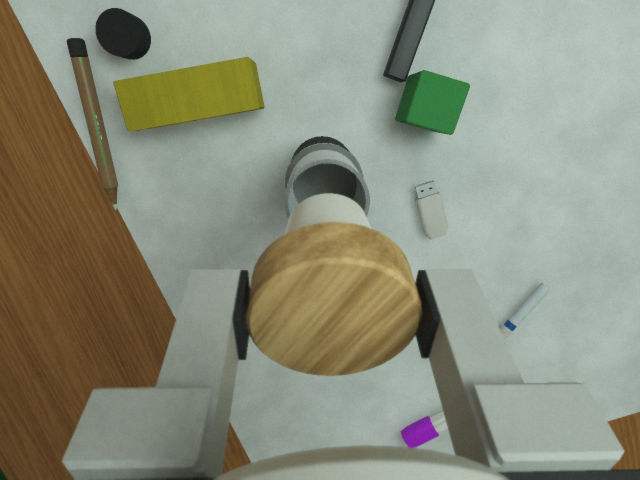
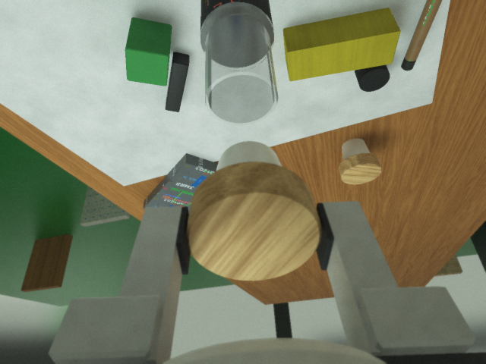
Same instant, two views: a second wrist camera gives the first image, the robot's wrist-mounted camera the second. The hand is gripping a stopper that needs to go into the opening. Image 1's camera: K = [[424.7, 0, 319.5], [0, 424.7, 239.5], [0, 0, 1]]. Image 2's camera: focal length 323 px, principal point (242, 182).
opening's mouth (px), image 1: (327, 202)
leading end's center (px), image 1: (327, 227)
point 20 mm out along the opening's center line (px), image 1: (328, 212)
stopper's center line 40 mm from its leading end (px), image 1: (333, 313)
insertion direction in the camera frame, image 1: [-0.01, -0.29, 0.96]
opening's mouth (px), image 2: (241, 101)
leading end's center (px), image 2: (248, 167)
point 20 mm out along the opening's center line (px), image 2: (243, 131)
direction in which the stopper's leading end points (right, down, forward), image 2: [-0.03, -0.62, 0.78]
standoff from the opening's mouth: 41.5 mm
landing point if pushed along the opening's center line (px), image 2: (243, 100)
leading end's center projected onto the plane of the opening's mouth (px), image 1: (324, 202)
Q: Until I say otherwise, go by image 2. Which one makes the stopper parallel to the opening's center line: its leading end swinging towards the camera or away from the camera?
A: towards
